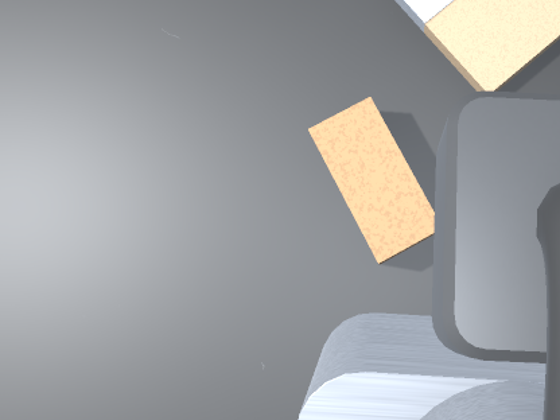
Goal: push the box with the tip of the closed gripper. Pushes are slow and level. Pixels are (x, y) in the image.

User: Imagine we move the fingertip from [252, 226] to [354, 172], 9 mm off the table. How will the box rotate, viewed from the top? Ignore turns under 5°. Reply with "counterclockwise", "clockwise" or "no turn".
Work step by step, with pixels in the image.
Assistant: In the image, it goes mostly right.
The center of mass is at [375, 181].
The push's line passes above the center of mass.
Pushing right, above the center of mass, turns it clockwise.
Answer: clockwise
